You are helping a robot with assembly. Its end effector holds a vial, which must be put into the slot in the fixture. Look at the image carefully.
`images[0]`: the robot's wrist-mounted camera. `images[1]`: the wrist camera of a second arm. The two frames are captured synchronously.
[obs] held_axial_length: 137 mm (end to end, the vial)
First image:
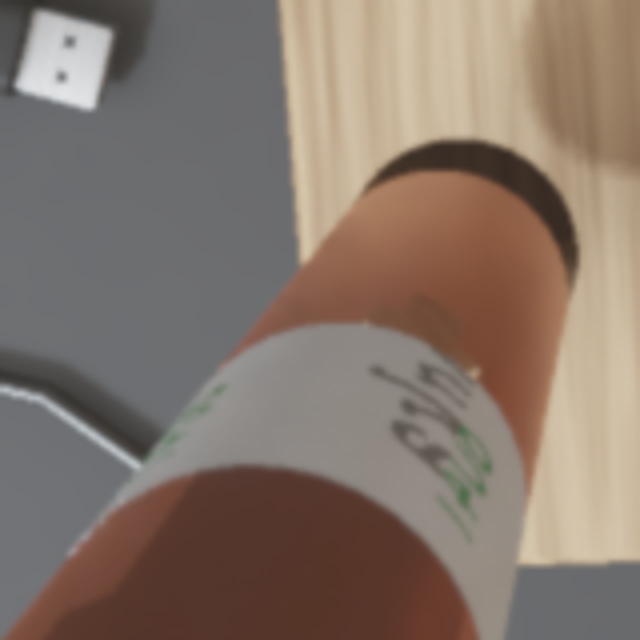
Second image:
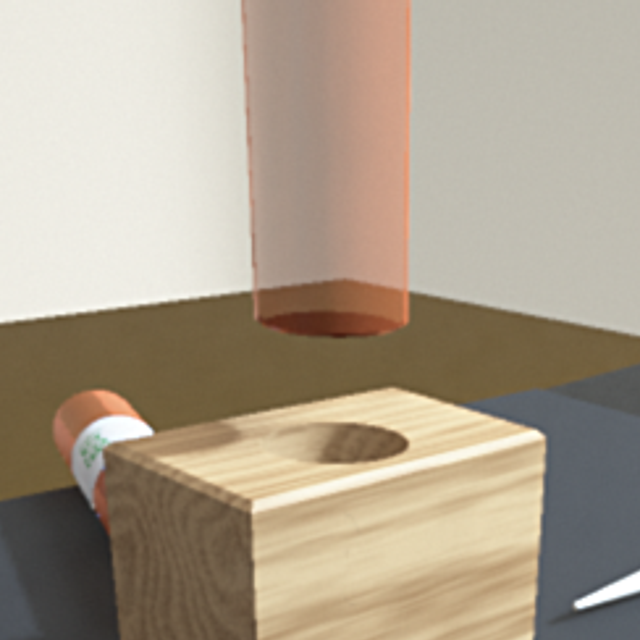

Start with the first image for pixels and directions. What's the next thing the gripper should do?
It's lined up and straight, so slide it straight in.
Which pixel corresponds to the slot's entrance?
(460, 254)
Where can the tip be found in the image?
(441, 294)
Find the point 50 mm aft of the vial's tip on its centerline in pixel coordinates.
(378, 430)
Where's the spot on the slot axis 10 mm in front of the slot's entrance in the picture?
(451, 273)
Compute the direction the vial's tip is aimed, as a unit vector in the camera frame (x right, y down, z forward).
[0.07, -0.11, 0.99]
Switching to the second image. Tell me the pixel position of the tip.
(331, 323)
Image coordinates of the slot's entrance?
(335, 441)
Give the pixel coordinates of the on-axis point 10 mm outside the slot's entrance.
(334, 388)
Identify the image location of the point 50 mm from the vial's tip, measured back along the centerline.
(326, 10)
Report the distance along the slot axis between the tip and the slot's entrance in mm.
22 mm
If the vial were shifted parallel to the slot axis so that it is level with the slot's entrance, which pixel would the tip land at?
(333, 441)
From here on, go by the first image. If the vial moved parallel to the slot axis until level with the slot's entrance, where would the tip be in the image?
(462, 252)
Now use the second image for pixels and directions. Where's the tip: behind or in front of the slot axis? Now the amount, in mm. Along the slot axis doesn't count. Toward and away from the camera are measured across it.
0 mm
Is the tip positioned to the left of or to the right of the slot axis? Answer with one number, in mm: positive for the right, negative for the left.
0
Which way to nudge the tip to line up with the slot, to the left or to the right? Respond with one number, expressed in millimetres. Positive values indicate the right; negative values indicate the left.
0
